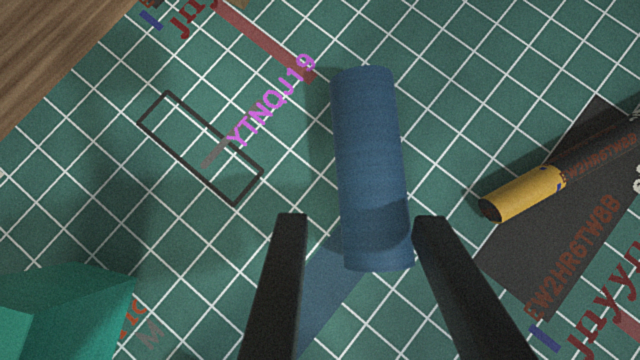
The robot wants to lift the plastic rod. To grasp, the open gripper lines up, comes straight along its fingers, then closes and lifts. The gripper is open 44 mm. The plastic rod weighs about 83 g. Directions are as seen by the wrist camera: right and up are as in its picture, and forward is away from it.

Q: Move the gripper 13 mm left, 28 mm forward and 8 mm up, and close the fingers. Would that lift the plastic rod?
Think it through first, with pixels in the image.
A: Open fingertips: [286, 199] and [369, 200]
Their height above the table: 14 mm
Way in: a finger hits the plastic rod at [383, 244].
Answer: No.

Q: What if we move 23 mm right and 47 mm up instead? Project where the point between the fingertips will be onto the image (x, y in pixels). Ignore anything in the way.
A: [414, 115]

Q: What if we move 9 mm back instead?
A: [363, 228]

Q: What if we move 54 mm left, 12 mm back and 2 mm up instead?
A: [222, 226]
